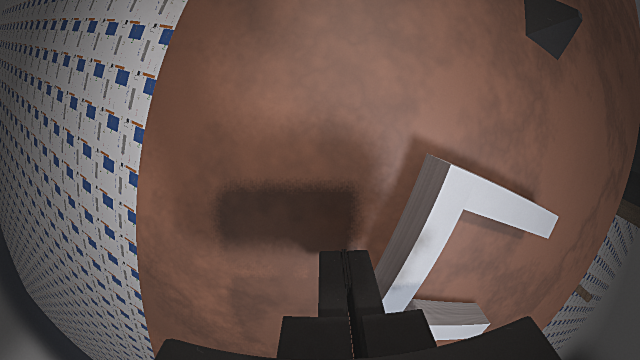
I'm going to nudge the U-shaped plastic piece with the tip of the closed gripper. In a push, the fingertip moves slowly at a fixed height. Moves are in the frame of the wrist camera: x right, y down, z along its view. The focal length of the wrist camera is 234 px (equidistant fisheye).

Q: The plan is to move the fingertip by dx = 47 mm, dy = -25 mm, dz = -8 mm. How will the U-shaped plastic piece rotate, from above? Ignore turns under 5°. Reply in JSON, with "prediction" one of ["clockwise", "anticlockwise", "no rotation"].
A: {"prediction": "clockwise"}
